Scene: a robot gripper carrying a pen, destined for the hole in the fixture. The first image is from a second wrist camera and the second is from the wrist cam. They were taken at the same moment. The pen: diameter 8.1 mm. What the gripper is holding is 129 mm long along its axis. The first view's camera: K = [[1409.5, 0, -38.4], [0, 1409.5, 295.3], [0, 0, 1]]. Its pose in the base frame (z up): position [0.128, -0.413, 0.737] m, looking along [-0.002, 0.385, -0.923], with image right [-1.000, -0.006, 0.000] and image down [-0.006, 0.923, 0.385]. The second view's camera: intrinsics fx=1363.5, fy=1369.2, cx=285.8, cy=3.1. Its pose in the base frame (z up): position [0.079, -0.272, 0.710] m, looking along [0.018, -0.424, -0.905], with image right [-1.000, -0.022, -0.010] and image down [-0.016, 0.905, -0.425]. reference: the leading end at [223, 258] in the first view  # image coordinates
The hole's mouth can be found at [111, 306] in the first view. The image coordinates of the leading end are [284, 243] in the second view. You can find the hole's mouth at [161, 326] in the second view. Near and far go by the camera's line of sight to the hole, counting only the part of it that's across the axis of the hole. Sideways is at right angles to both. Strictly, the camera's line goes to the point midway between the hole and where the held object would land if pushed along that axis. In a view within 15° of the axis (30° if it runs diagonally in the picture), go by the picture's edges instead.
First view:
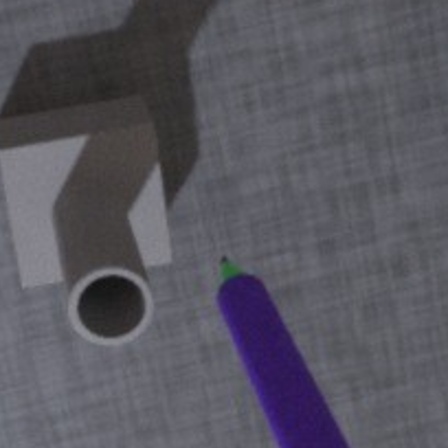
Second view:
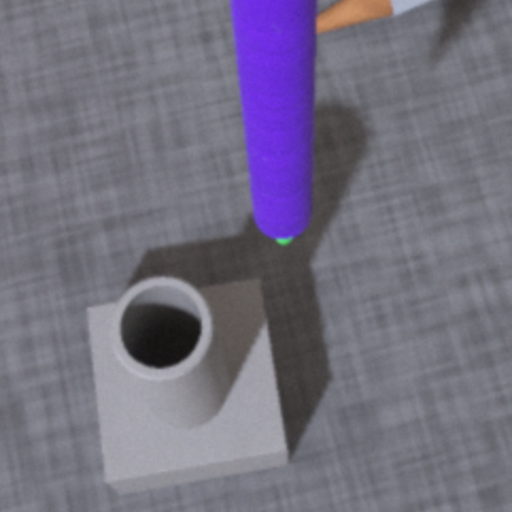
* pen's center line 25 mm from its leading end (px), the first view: [251, 316]
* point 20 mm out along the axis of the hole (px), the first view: [123, 354]
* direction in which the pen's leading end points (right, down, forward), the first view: [0.00, -0.38, 0.92]
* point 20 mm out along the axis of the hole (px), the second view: [147, 295]
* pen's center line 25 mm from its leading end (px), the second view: [282, 193]
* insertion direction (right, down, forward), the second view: [0.01, 0.42, 0.91]
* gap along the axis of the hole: 5 mm
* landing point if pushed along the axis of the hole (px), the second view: [284, 253]
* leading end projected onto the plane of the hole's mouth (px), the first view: [218, 247]
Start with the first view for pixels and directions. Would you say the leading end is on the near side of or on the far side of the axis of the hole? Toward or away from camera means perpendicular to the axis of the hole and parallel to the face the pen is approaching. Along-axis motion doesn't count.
near side
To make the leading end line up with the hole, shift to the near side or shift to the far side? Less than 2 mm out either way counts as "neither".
far side
